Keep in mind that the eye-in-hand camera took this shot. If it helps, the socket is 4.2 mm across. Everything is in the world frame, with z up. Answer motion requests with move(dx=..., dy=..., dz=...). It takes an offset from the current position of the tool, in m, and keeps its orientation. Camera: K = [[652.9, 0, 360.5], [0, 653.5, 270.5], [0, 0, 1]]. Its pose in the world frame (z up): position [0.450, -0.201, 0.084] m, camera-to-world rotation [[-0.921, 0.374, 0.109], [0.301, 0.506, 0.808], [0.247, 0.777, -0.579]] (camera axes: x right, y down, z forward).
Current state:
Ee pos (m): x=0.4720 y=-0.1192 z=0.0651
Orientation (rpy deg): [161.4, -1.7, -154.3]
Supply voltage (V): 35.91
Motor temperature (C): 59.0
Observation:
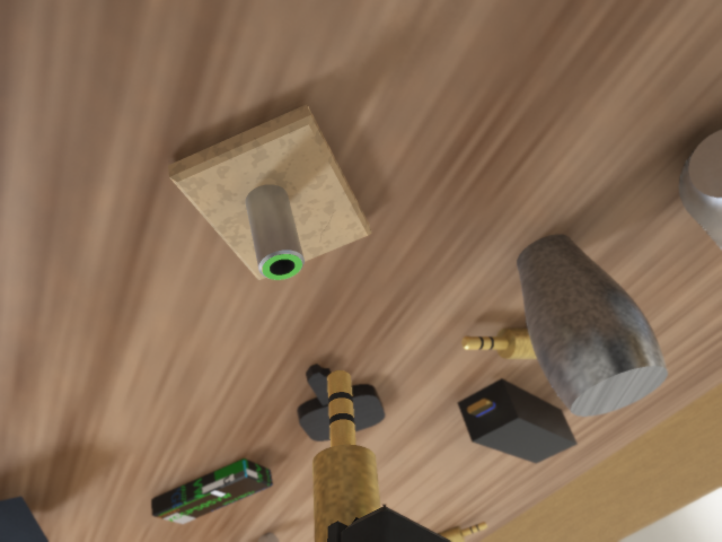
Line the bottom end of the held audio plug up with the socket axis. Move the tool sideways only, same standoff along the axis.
move(dx=0.0033, dy=-0.0051, dz=0.0000)
